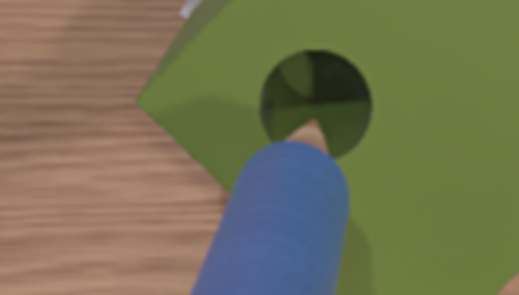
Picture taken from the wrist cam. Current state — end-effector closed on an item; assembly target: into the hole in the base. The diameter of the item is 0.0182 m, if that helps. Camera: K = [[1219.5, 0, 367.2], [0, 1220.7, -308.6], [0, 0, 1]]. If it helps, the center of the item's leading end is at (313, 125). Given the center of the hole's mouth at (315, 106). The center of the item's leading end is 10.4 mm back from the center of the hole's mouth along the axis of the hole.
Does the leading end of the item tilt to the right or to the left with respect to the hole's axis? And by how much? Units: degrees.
Right, 2°
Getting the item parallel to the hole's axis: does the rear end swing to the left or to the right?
Right
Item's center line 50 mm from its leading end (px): (278, 245)
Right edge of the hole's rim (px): (371, 116)
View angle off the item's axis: 20°
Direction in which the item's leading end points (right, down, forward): [0.05, 0.01, 1.00]
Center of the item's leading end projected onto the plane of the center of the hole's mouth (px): (316, 106)
